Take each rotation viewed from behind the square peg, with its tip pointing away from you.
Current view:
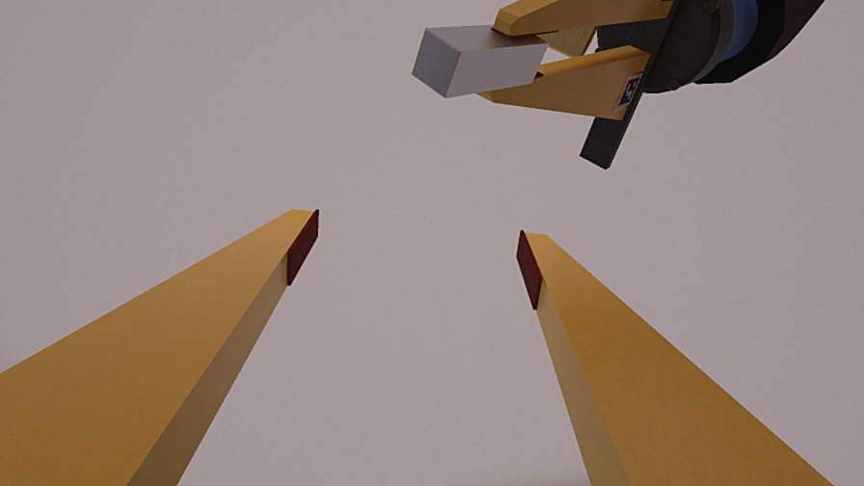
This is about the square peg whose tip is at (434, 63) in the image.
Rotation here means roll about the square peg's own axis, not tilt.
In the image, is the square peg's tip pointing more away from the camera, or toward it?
toward

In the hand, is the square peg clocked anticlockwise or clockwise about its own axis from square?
anticlockwise
